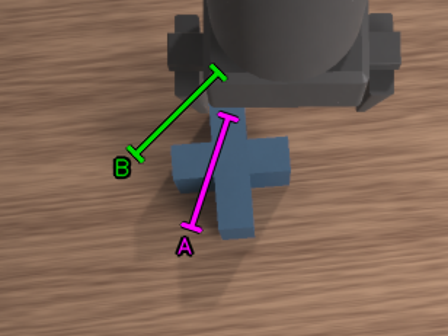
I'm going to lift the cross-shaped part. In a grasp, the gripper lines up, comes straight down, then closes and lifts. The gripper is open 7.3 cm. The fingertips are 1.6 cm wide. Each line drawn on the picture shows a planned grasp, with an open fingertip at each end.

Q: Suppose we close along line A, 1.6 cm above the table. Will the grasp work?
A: No.
